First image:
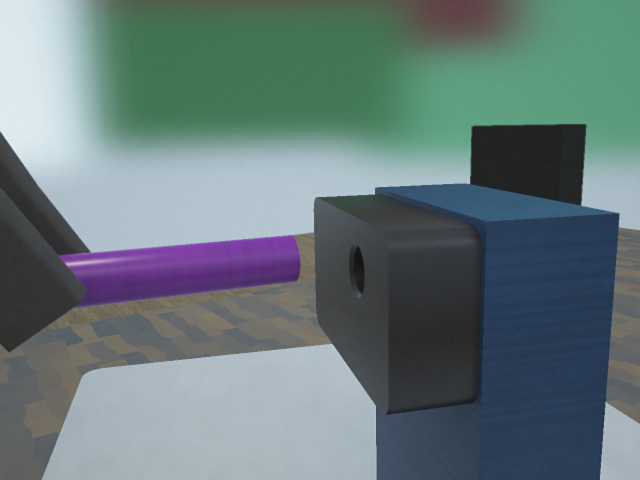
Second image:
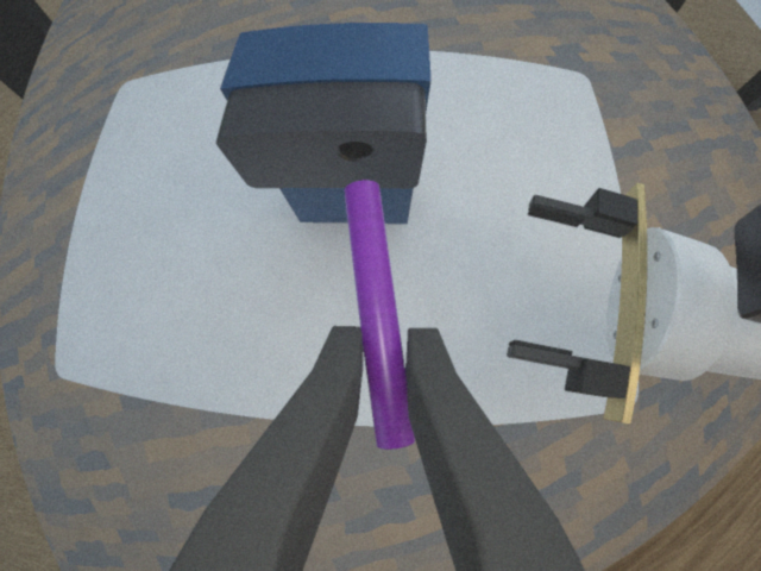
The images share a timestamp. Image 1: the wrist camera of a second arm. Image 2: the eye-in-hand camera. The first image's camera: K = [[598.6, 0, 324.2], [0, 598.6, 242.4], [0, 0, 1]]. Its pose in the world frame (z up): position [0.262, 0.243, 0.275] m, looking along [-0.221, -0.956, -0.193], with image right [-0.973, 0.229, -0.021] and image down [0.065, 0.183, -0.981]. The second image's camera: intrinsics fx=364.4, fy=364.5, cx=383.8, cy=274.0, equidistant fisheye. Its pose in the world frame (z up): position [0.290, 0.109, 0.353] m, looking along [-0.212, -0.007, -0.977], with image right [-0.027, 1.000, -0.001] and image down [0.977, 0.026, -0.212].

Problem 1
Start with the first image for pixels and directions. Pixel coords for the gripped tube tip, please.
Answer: (292, 258)

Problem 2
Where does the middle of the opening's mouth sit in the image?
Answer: (356, 270)

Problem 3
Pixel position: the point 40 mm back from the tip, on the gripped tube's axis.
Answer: (122, 276)

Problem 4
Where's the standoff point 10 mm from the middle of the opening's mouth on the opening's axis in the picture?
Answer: (319, 273)

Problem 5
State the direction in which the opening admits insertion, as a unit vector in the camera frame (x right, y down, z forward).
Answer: [0.97, -0.06, 0.22]

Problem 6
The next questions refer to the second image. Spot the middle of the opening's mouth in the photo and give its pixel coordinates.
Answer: (355, 152)

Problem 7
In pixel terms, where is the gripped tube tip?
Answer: (361, 188)

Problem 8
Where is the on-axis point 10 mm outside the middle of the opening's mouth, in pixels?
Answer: (354, 175)

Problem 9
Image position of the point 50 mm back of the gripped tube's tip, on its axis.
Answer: (381, 340)

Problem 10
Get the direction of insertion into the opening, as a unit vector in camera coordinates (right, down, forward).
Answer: [0.03, -0.98, 0.21]

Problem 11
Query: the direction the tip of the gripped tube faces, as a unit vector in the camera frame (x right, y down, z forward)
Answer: [-0.13, -0.97, 0.22]

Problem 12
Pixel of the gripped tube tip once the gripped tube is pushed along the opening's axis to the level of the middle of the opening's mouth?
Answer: (364, 144)

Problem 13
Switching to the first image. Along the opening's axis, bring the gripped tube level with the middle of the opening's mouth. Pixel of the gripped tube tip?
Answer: (360, 253)

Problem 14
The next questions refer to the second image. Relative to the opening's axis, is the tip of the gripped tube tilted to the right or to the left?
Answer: left

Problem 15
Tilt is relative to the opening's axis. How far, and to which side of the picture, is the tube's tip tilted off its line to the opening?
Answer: 9° to the left

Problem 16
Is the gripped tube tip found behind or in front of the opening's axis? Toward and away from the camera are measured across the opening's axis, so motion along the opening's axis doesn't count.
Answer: in front

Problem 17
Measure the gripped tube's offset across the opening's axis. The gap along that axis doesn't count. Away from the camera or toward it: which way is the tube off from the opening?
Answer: toward

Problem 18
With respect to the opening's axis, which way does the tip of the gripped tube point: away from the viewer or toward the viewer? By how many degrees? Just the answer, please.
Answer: away, 1°
